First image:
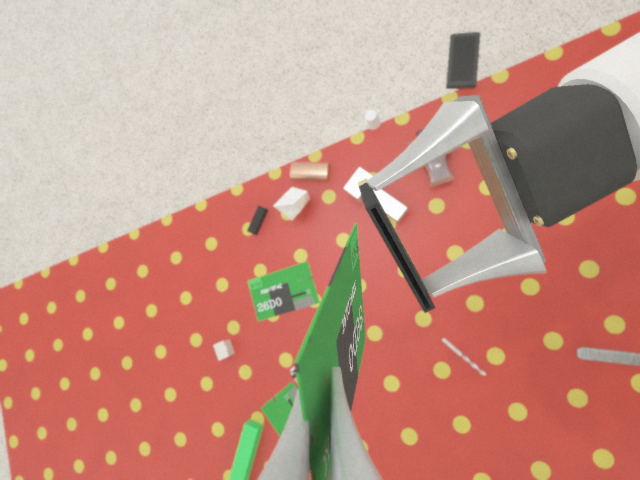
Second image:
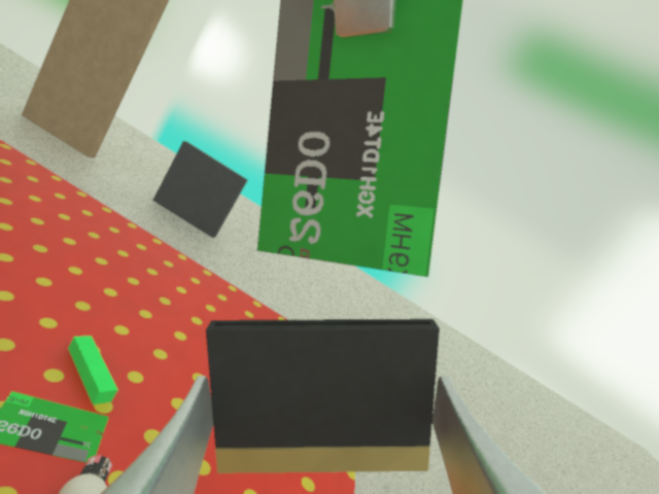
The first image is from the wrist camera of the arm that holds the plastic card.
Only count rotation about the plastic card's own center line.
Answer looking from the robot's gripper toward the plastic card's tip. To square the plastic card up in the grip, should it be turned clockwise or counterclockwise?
clockwise
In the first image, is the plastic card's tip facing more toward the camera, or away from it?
away
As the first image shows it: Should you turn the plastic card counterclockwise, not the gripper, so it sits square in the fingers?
no
